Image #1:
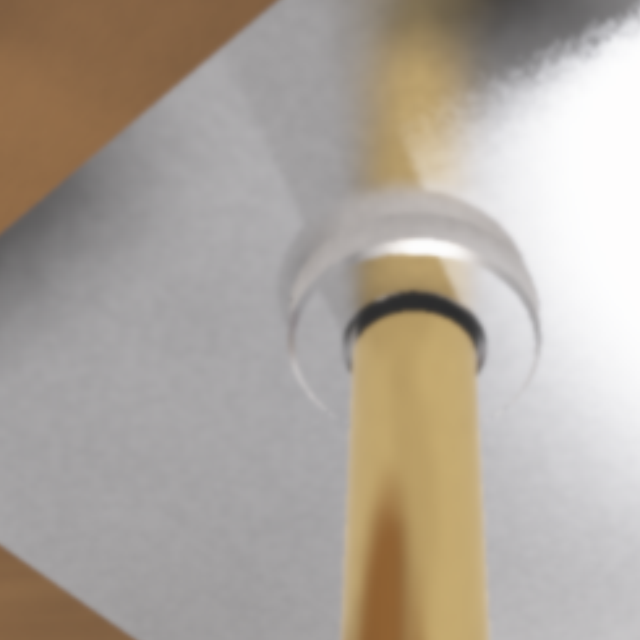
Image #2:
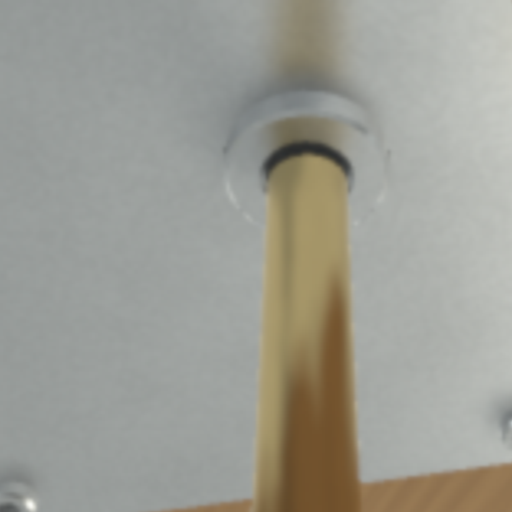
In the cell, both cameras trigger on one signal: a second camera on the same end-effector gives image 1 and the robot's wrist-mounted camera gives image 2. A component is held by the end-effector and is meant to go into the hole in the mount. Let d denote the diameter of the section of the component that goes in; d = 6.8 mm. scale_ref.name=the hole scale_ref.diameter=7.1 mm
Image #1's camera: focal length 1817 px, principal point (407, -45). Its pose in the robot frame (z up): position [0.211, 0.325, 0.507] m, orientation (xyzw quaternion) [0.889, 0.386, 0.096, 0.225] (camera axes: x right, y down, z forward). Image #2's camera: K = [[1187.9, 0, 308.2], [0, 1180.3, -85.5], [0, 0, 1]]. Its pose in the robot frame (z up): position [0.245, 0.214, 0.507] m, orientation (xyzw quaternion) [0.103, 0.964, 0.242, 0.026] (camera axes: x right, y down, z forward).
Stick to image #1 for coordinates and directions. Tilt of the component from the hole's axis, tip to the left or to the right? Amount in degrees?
0 degrees

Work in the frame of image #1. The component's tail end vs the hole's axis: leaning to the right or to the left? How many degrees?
0 degrees

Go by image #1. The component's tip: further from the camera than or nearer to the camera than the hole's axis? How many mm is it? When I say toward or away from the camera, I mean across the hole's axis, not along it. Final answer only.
0.1 mm nearer
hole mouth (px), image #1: (414, 348)
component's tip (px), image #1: (414, 360)
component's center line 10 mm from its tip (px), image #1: (414, 495)
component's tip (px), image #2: (307, 186)
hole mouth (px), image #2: (306, 178)
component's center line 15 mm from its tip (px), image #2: (307, 325)
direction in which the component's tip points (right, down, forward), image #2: [0.00, -0.47, 0.88]
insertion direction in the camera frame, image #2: [0.00, -0.47, 0.88]
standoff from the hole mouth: 1.1 mm
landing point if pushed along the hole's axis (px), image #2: (307, 178)
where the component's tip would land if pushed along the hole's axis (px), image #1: (414, 347)

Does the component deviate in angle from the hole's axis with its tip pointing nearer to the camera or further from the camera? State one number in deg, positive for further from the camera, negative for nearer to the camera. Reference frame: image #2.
0

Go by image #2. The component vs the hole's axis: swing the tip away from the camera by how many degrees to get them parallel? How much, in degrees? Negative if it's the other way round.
0
